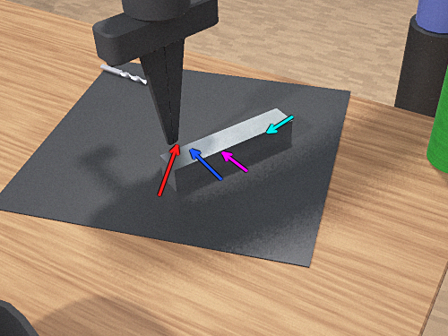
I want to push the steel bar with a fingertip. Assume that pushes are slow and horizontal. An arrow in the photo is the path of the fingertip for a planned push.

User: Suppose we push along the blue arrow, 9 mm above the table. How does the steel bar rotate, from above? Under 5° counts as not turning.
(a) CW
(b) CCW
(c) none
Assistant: a
